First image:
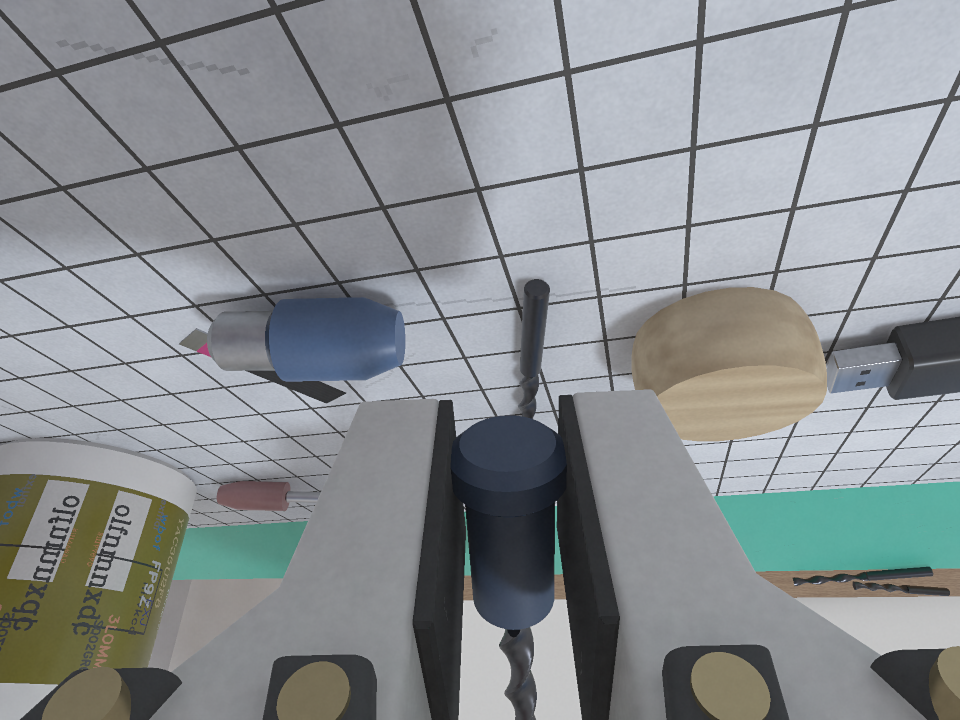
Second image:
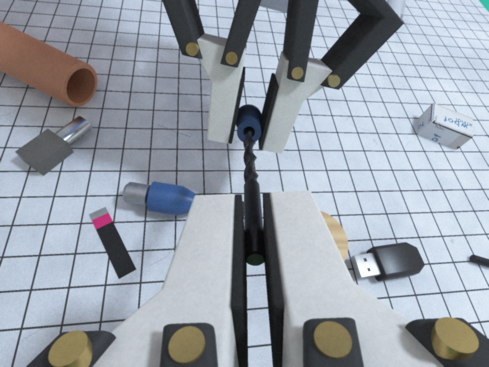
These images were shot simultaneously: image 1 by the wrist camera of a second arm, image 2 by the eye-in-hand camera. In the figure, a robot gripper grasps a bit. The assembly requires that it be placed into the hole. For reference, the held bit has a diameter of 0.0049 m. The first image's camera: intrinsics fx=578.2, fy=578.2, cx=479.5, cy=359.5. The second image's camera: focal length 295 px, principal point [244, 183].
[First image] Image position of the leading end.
[514, 620]
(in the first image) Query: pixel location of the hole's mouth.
[513, 594]
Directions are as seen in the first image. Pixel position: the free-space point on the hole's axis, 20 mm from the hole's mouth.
[517, 691]
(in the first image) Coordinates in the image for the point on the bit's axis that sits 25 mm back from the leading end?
[522, 716]
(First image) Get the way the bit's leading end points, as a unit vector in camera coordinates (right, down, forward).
[-0.08, -0.84, -0.53]
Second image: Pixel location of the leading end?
[249, 135]
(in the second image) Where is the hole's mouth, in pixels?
[249, 132]
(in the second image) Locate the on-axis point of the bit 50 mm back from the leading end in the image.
[252, 211]
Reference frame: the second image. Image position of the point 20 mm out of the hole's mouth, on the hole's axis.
[249, 149]
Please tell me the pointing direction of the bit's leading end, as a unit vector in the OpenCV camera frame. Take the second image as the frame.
[-0.01, -0.55, 0.83]
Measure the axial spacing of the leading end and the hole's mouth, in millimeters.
4.9 mm
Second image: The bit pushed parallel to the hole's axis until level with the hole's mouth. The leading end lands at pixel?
[248, 132]
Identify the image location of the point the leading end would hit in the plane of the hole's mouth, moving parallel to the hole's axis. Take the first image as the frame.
[513, 594]
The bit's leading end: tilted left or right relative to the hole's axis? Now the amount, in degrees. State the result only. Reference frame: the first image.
Left, 1°
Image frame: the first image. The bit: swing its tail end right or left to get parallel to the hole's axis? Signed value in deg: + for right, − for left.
-1
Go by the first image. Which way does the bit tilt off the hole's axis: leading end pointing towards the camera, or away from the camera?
Towards
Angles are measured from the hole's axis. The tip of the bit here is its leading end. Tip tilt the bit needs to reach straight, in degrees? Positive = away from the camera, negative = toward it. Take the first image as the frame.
+5°
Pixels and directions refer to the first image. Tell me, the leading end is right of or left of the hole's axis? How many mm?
0.0 mm
